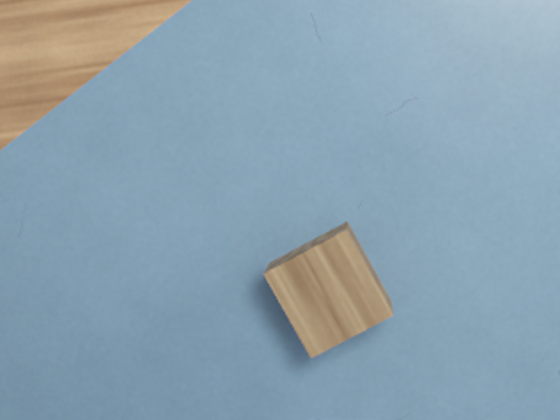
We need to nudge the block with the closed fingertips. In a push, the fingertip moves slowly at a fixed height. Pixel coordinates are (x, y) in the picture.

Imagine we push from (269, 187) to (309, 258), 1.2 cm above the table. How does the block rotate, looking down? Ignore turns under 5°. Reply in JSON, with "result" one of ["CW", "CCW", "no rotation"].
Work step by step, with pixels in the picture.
In the picture, it goes mostly down.
The center of mass is at (329, 288).
The push's line passes through the center of mass.
Pushing down, through the center of mass, slides it with almost no turn.
Answer: {"result": "no rotation"}
